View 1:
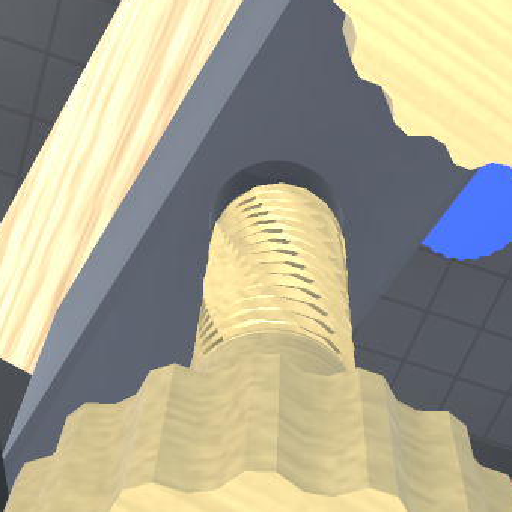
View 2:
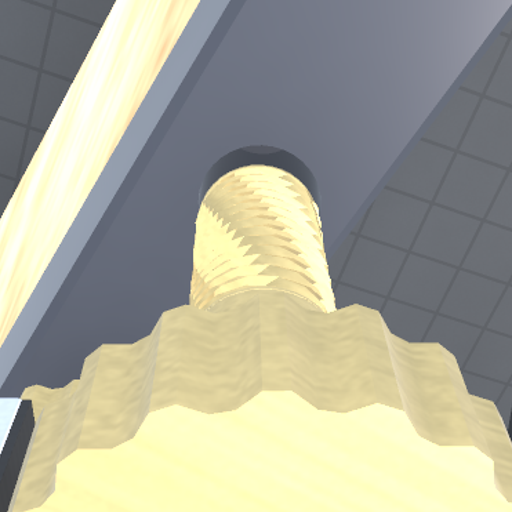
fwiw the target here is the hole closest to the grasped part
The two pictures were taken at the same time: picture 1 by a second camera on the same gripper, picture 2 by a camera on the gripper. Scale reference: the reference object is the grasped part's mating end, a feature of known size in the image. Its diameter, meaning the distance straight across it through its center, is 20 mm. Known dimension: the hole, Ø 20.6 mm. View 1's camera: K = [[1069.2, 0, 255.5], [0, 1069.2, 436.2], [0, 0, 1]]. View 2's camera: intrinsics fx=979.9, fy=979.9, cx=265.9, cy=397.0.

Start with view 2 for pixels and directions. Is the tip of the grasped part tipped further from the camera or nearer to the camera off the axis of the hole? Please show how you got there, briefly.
Tip at (258, 221)
50 mm back along its center line: (264, 383)
If it were straight, that would be at (252, 394)
The difference has a component of 11.0 px nearer to the camera
At about 7.0 px/mm, that's 11.0 / 7.0 = 1.6 mm
Its back end leans asin(1.6 / 50) = 2° that way, so its tip points further from the camera
So: Further
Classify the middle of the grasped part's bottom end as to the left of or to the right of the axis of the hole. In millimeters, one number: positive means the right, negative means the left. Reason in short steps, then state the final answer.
Tip at (258, 221), hole at (259, 204)
Gap along the axis ≈ 7.1 mm
Pushed straight in, it lands at (258, 203)
Its miss has a component of 1.1 px to the left
Scale that way ≈ 5.97 px/mm
Offset = 1.1 / 5.97 = 0.2 mm
So: -0.2
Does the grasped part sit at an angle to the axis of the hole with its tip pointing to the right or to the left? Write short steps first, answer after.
Tip at (258, 221)
50 mm back along its center line: (264, 383)
If it were straight, that would be at (252, 394)
The difference has a component of 11.4 px to the right
At about 8.41 px/mm, that's 11.4 / 8.41 = 1.4 mm
Its back end leans asin(1.4 / 50) = 2° that way, so its tip points to the left
So: Left
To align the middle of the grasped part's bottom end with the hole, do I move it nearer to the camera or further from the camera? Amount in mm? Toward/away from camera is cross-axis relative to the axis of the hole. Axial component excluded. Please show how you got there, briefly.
View 2: tip at (258, 221), hole at (259, 204)
View 1: tip at (278, 245), hole at (276, 226)
Let g be the gap along the axis, d the offset away from view 2's camera, and s the offset to the right in view 2
s ≈ -0.2 mm
In view 2 it looks 2.6 mm out along the axis: 0.39 g + 0.92 d = 2.6
In view 1 it looks 2.7 mm out along the axis: 0.36 g - 0.93 d - 0.06 s = 2.7
Solving: g = 7.0 mm, d = -0.2 mm
So: Further, 0.2 mm
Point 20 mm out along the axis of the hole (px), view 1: (277, 280)
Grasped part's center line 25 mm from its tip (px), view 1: (274, 325)
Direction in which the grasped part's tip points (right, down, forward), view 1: [0.03, -0.56, 0.83]
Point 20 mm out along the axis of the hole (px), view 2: (258, 257)
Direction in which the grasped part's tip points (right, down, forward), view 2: [-0.02, -0.54, 0.84]
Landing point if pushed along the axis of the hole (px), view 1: (277, 227)
